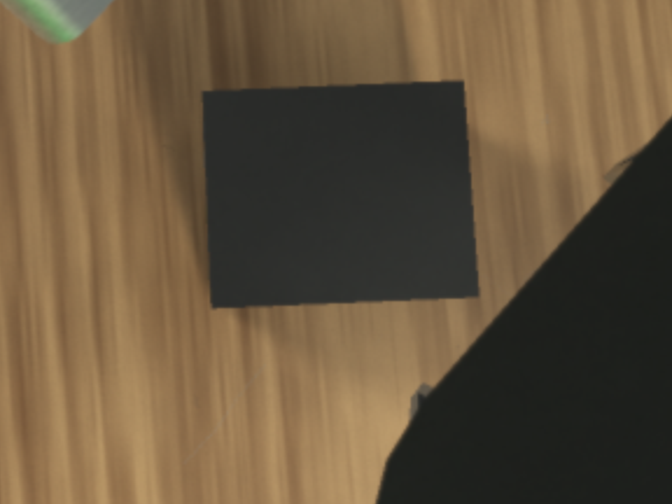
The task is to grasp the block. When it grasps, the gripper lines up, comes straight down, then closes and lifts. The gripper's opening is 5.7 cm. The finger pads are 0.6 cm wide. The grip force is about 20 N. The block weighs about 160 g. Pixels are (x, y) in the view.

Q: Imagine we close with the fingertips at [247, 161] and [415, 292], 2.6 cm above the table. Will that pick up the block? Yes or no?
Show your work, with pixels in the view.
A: Way in: a finger hits the block at [429, 299].
Answer: No
